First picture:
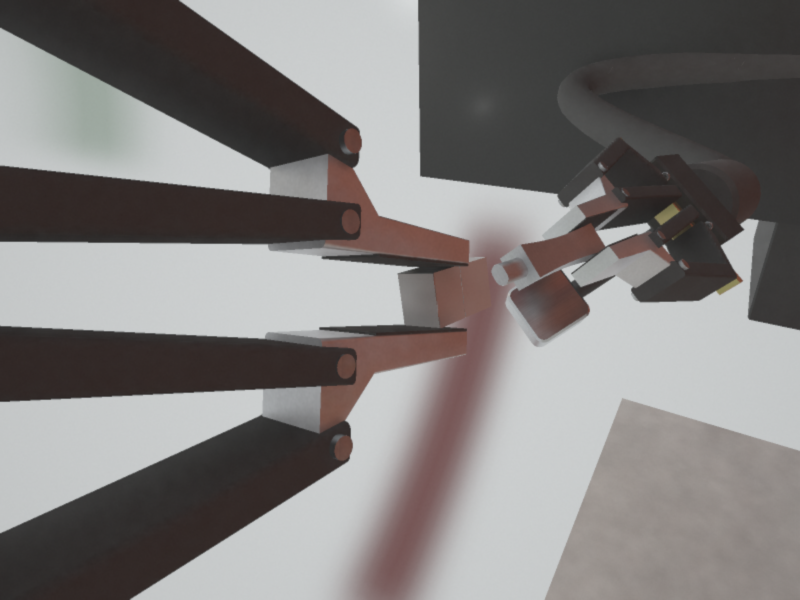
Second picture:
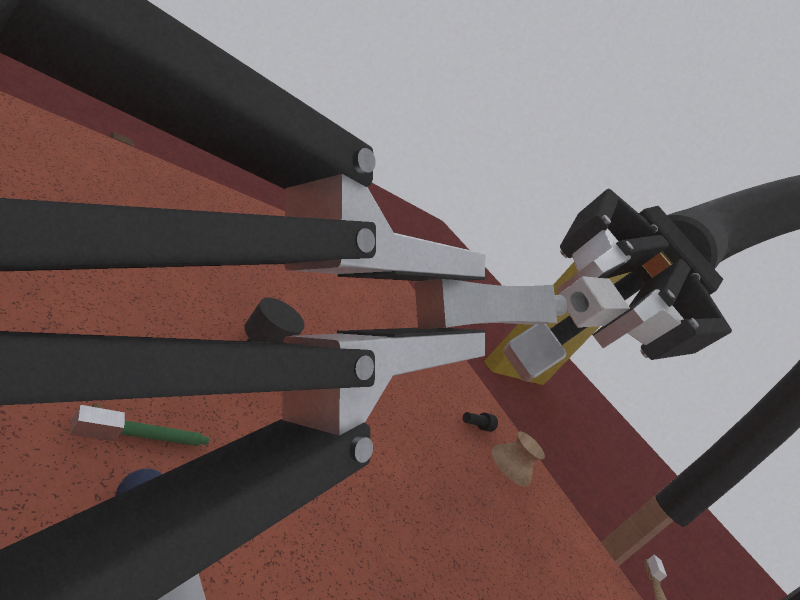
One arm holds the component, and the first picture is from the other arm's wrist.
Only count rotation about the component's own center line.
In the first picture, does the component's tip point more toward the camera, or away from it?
toward
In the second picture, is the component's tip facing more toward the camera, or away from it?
away
